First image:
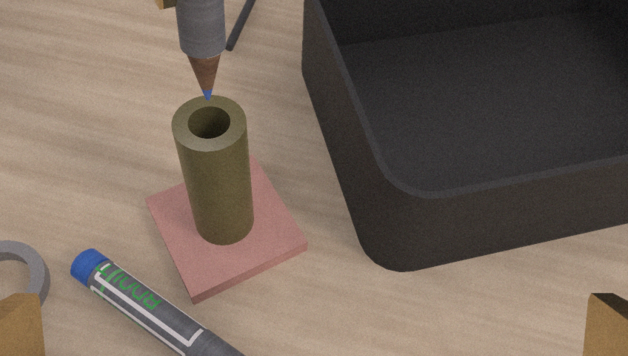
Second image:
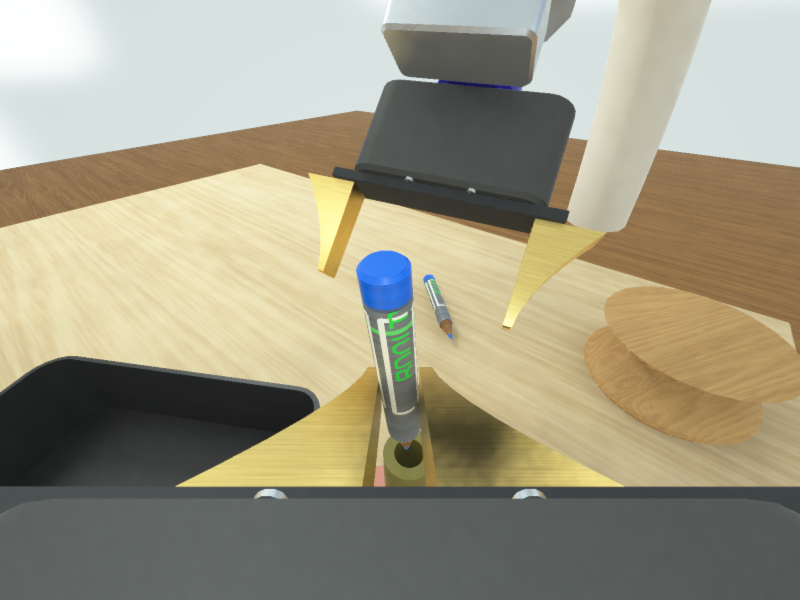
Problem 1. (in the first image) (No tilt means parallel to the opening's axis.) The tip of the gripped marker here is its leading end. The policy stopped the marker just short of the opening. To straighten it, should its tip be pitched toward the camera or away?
Its tip should be pitched away from the camera.

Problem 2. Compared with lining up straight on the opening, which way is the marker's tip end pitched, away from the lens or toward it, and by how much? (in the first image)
Toward the lens, 6°

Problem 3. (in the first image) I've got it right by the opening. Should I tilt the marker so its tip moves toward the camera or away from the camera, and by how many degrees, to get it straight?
Tip away from the camera, 6°

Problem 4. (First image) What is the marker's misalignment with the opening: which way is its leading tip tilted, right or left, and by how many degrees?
Left, 3 degrees

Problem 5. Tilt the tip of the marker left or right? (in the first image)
Right

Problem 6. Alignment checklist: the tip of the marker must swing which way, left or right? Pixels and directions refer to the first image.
right

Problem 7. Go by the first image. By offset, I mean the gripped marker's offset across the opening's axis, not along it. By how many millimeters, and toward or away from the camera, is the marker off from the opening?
2 mm away from the camera.

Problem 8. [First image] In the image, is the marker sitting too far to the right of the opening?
Yes
